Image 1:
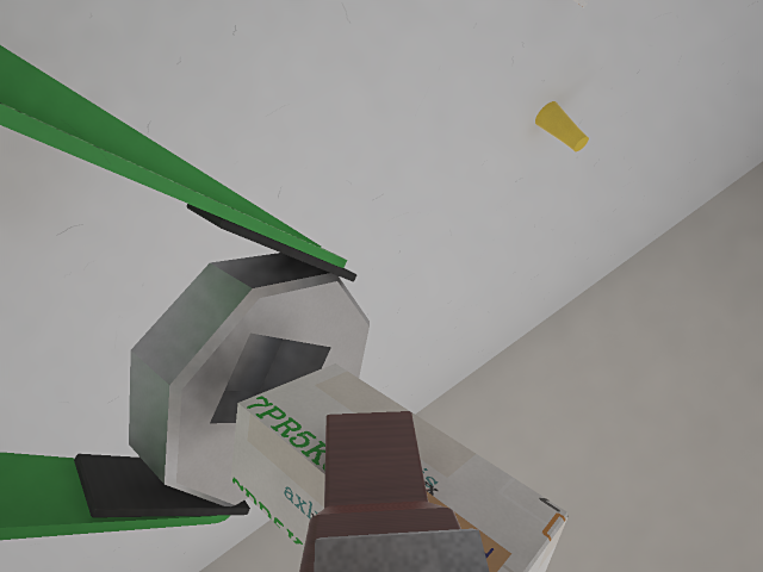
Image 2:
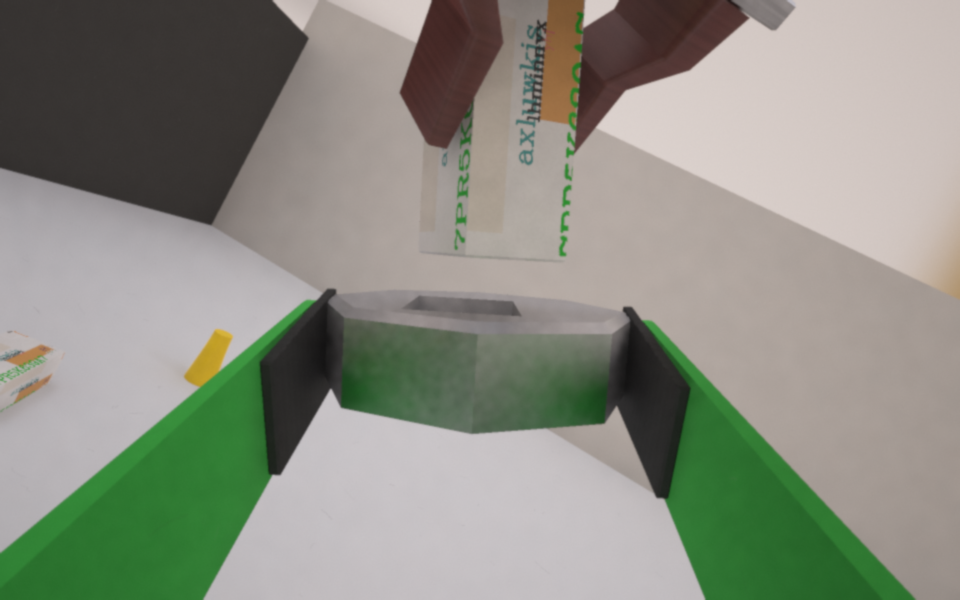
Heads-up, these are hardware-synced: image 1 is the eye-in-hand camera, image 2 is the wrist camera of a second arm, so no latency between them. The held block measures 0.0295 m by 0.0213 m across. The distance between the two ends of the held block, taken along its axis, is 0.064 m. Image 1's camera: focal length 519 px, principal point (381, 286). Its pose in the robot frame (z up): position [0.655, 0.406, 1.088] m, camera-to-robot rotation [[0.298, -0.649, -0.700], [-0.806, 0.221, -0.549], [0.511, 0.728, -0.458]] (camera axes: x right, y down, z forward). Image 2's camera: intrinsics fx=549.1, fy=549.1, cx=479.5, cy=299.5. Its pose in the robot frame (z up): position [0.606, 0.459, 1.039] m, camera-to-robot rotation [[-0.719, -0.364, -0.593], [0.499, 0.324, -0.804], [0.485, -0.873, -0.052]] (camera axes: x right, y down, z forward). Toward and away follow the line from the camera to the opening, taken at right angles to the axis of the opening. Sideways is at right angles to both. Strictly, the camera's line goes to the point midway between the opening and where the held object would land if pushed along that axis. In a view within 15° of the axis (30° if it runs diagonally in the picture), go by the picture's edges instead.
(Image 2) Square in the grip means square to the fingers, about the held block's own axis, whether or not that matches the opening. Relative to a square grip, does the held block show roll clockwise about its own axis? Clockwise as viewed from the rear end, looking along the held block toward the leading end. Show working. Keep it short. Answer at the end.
Across its leading end, its midline runs from (441, 255) to (528, 259)
Square in the fingers, that would run from (446, 255) to (521, 259)
So it's rolled about 15° clockwise
So: Yes
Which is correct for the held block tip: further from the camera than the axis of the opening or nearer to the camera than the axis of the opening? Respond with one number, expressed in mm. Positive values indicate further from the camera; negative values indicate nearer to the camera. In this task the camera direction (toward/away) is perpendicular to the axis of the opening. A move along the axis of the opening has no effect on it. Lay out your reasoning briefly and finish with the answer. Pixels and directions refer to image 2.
Image 2: leading end at (486, 257), opening at (464, 304)
Image 1: leading end at (284, 417), opening at (276, 381)
Let g be the gap along the axis, d the offset away from image 2's camera, and s the offset to the right in image 2
s ≈ 4.2 mm
In image 2 it looks 10.3 mm out along the axis: 0.99 g + 0.1 d = 10.3
In image 1 it looks 6.8 mm out along the axis: 0.79 g + 0.57 d + 0.22 s = 6.8
Solving: g = 10.9 mm, d = -4.8 mm
So: -4.8
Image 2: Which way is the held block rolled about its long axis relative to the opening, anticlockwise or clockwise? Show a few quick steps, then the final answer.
Across its leading end, its midline runs from (441, 255) to (528, 259)
Matched to the opening, that would run from (438, 254) to (533, 260)
So it's rolled about 23° anticlockwise
So: Anticlockwise
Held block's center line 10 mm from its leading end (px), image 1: (312, 439)
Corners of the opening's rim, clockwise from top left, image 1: (250, 333), (331, 347), (297, 421), (209, 423)
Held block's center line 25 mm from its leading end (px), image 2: (493, 137)
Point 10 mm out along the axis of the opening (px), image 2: (466, 259)
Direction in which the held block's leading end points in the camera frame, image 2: [-0.06, 0.99, 0.09]
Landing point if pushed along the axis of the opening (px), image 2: (483, 307)
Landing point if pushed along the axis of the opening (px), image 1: (257, 395)
